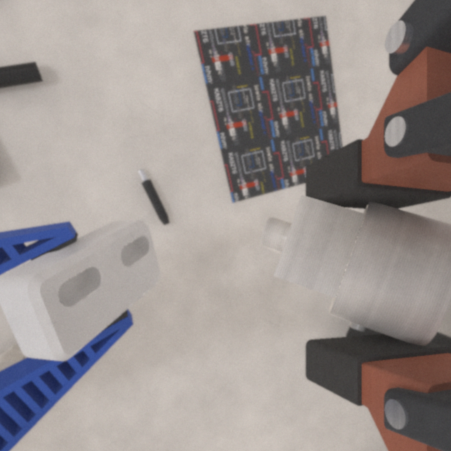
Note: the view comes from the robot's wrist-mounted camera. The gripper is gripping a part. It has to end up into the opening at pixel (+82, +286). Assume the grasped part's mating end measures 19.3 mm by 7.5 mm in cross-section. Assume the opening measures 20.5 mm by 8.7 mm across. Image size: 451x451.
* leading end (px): (269, 233)
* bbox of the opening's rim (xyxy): [59, 266, 101, 306]
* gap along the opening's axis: 70.0 mm
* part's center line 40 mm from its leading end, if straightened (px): (437, 228)
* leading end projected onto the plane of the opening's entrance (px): (64, 241)

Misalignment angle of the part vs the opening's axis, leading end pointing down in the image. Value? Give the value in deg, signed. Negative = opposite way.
-19

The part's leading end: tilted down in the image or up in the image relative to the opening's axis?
up

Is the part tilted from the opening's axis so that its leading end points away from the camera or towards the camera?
towards

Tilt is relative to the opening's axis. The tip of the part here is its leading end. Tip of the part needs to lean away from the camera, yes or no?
Yes

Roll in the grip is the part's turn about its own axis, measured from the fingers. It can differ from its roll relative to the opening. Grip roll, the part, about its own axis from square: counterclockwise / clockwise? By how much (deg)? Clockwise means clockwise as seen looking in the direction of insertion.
clockwise, 2°

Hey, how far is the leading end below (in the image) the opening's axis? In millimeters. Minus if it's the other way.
-15.2

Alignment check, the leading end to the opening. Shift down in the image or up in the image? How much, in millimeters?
down, 15.2 mm

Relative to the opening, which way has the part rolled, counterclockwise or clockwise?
clockwise

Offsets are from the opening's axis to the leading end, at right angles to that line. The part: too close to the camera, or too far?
Too close

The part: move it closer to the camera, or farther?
Farther
